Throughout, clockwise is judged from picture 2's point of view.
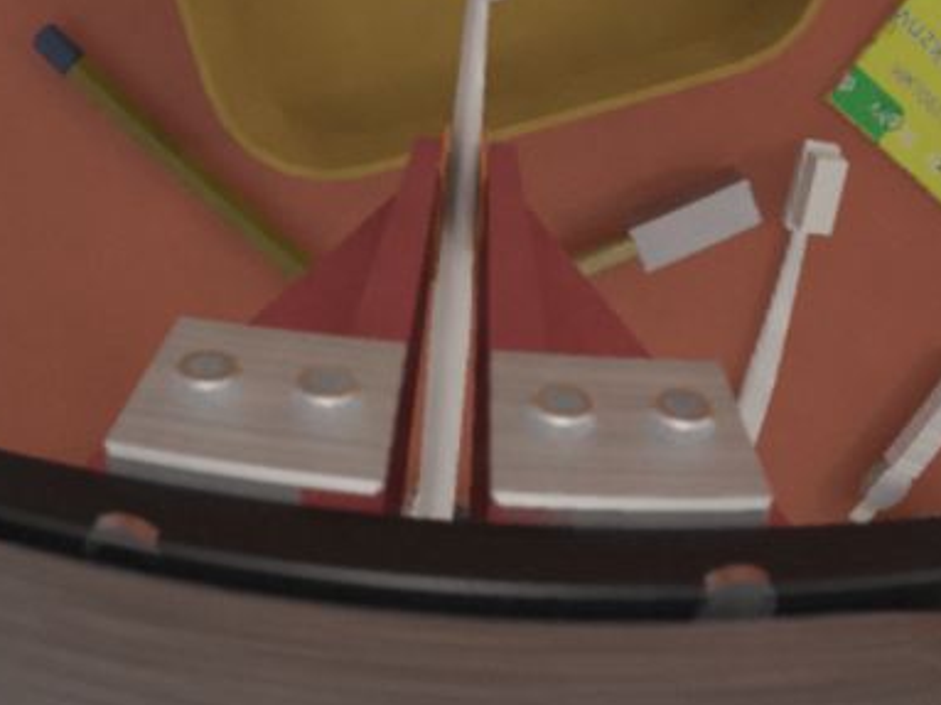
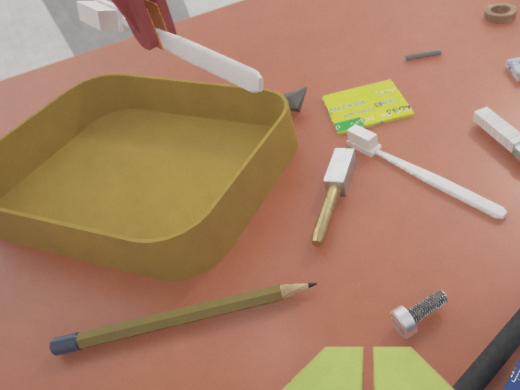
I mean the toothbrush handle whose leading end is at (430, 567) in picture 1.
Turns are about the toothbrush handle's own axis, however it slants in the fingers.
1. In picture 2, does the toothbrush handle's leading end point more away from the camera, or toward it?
Toward
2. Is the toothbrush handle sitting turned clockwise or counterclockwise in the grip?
Clockwise
